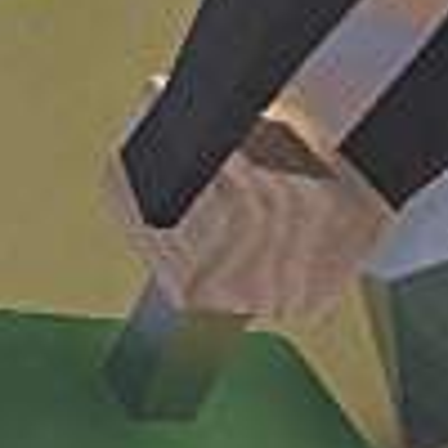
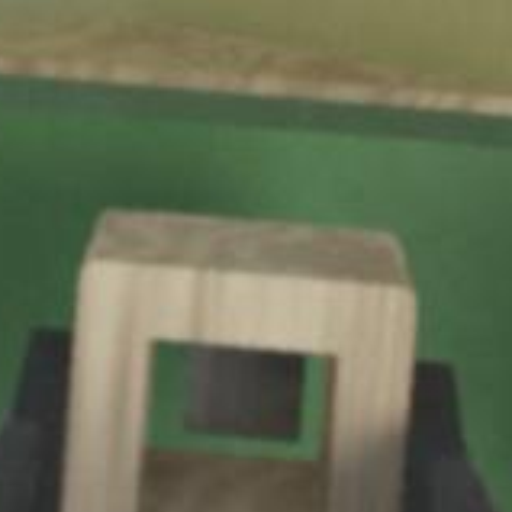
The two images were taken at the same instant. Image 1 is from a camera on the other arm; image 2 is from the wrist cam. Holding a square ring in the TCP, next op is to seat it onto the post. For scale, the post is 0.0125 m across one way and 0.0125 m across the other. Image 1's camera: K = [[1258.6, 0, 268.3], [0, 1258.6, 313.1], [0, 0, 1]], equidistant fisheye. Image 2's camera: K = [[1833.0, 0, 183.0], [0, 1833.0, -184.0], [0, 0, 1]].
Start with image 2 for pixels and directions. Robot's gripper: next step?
It's lined up and straight, so push it straight on.
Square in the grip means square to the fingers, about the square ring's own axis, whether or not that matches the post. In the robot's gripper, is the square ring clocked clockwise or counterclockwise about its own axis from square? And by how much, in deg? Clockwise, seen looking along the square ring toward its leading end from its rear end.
0 deg
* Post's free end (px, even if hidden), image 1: [218, 263]
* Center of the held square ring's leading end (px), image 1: [212, 254]
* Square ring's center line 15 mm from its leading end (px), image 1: [253, 177]
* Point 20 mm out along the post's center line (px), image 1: [274, 160]
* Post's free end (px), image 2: [245, 380]
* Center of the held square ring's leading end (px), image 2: [238, 368]
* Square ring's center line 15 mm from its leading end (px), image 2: [236, 417]
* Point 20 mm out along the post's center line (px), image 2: [244, 448]
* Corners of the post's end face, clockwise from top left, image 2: [191, 316], [309, 326], [300, 443], [182, 433]
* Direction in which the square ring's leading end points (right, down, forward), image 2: [0.04, -0.02, 1.00]
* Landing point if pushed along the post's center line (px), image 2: [238, 366]
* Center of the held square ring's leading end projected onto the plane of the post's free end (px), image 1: [210, 257]
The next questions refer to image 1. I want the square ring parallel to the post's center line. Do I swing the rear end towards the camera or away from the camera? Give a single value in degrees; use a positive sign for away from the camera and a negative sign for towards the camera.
0
